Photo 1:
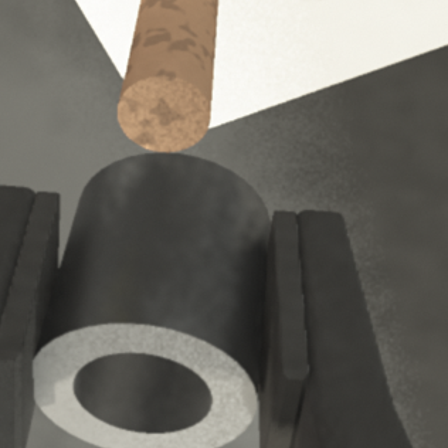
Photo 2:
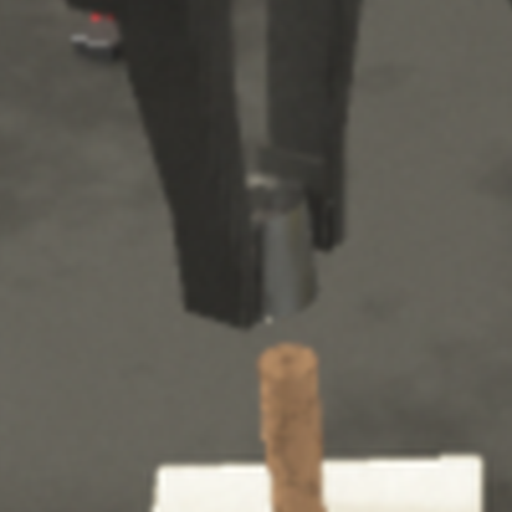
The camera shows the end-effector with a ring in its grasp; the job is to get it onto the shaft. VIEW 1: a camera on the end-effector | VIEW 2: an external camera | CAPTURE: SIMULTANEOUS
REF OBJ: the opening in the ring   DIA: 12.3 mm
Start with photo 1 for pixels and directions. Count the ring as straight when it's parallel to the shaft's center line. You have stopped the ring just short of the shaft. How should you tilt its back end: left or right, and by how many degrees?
Right, 3°
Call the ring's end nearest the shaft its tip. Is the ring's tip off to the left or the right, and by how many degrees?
The right, 3°
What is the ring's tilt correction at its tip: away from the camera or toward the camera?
The tip needs 6° away from the camera.
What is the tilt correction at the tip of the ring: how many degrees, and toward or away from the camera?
6° away from the camera
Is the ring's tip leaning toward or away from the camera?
It's leaning toward the camera.
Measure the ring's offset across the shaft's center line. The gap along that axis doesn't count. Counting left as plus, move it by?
2 mm
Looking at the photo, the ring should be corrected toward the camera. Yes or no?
Yes
